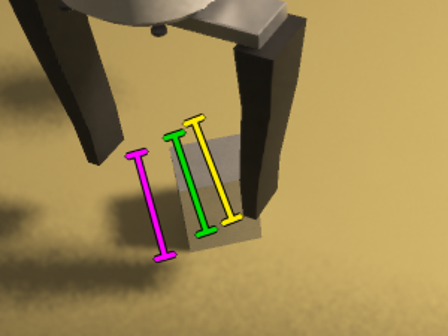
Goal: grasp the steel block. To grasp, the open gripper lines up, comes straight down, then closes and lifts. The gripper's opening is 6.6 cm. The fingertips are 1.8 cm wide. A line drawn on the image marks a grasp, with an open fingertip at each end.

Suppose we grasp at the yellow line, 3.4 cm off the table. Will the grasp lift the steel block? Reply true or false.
true
